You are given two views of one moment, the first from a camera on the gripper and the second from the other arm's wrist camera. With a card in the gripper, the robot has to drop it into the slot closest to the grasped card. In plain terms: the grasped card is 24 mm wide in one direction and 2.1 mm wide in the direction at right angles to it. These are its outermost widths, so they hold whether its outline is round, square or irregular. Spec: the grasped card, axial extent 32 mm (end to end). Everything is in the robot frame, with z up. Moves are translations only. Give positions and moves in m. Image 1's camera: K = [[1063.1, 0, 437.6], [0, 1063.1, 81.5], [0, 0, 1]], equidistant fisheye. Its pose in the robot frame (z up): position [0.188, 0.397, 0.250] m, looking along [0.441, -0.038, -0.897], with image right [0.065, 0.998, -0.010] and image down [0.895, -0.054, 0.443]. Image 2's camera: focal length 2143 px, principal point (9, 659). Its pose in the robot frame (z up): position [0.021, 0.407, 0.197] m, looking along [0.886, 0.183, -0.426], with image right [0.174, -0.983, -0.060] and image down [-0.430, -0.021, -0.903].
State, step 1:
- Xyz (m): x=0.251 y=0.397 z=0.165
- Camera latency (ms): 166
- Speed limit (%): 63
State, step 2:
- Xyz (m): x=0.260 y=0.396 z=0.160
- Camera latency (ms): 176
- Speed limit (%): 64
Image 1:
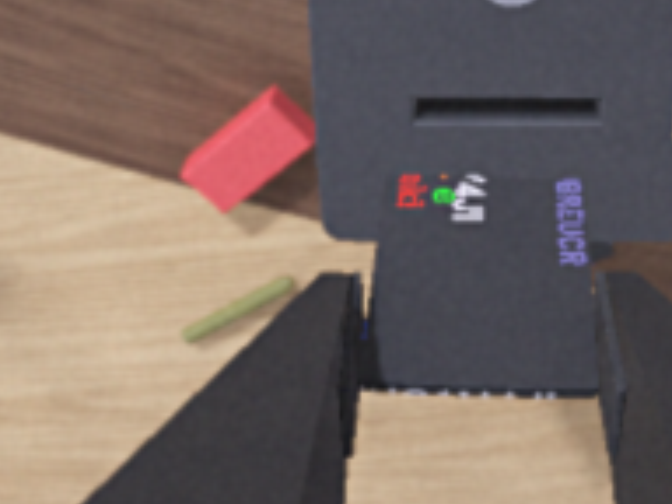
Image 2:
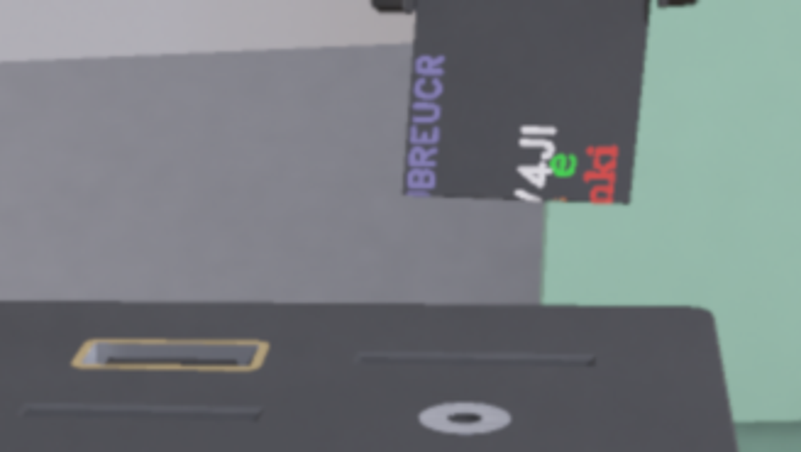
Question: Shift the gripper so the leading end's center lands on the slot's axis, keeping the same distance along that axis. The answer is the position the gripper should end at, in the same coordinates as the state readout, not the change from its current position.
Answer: x=0.260 y=0.400 z=0.160
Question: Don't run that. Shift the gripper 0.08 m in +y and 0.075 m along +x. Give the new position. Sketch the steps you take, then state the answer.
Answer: Now at x=0.260 y=0.396 z=0.160
Move by x=0.075 y=0.080 z=0.000
x: 0.260 + 0.075 = 0.335
y: 0.396 + 0.080 = 0.476
z: 0.160 + 0.000 = 0.160
Final answer: x=0.335 y=0.476 z=0.160
